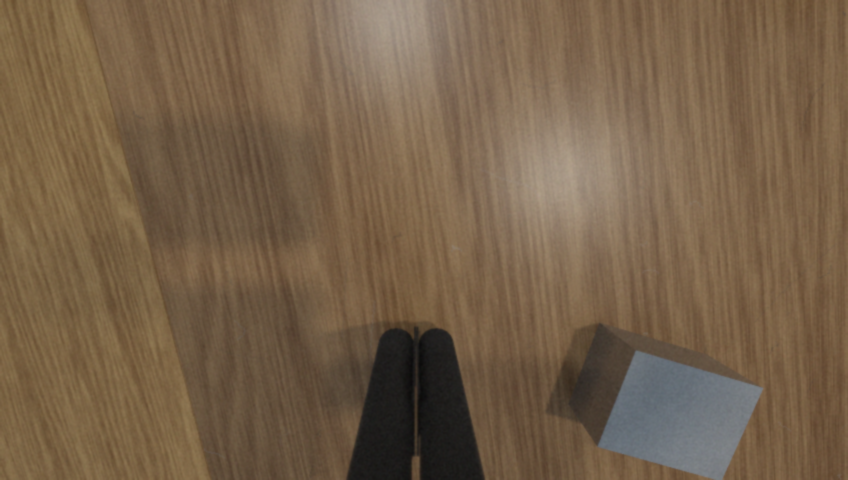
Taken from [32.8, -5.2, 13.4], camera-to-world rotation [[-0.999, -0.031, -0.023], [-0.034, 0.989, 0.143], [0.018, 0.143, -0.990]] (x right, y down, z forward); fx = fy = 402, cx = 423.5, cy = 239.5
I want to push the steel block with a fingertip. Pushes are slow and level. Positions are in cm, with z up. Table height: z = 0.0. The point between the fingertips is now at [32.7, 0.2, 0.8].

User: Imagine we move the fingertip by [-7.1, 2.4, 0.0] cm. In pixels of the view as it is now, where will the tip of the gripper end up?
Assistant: [622, 421]

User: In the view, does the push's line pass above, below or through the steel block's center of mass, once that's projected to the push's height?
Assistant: Below it

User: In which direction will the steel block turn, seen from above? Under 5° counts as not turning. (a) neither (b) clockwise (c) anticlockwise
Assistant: c
